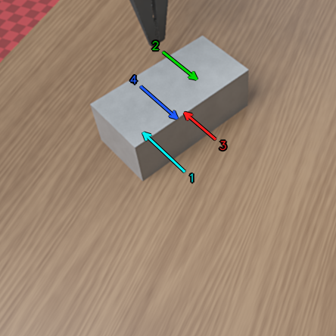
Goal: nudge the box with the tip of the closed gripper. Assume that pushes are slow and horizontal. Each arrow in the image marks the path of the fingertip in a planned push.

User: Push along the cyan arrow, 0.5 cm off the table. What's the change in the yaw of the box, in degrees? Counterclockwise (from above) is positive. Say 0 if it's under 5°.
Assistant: -27
